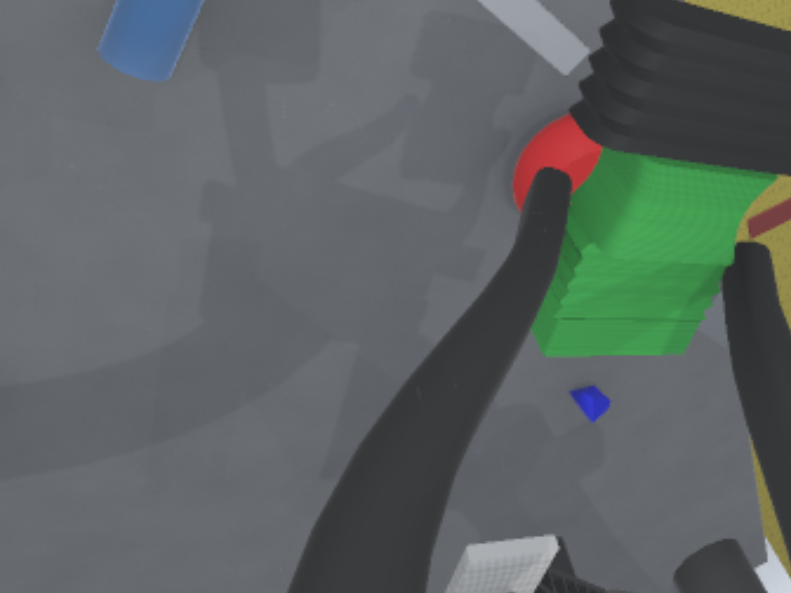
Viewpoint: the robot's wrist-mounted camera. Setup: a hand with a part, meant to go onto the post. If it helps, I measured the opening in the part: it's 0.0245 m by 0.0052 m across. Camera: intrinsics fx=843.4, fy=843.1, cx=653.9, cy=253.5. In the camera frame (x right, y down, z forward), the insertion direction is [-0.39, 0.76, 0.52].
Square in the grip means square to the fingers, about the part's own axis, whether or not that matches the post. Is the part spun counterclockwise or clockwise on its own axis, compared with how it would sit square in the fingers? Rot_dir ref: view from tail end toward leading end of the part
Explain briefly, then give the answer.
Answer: Across its leading end, its midline runs from [531, 332] to [670, 332]
Square in the fingers, that would run from [527, 309] to [678, 355]
So it's rolled about 25° counterclockwise
Answer: counterclockwise
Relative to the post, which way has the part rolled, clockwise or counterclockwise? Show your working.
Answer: Across its leading end, its midline runs from [531, 332] to [670, 332]
Matched to the post, that would run from [530, 330] to [671, 334]
So it's rolled about 2° counterclockwise
Answer: counterclockwise
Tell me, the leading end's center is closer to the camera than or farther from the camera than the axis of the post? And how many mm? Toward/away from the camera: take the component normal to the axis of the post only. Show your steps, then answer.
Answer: Leading end at [604, 332], post at [513, 547]
Gap along the axis ≈ 68.6 mm
Pushed straight on, it lands at [505, 526]
Its miss has a component of 14.7 px farther from the camera
Scale that way ≈ 3.38 px/mm
Offset = 14.7 / 3.38 = 4.3 mm
Answer: farther, 4.3 mm
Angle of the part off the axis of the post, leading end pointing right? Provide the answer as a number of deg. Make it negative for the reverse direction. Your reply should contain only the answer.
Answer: +2
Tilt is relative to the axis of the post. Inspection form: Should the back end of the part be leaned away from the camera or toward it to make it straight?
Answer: The back end should be leaned 3° toward the camera.
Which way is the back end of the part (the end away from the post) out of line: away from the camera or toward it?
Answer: Away from the camera
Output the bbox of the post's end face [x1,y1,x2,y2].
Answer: [465, 534, 559, 561]
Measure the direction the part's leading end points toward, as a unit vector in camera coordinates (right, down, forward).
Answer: [-0.38, 0.79, 0.48]
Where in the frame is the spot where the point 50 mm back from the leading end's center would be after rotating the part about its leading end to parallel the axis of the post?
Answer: [706, 133]
